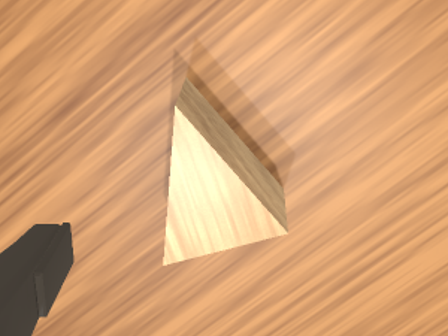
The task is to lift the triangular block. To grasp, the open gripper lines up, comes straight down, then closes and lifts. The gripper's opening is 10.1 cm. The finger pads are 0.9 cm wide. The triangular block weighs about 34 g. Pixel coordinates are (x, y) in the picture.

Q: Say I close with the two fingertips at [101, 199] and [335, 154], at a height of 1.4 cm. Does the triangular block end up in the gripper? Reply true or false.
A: true
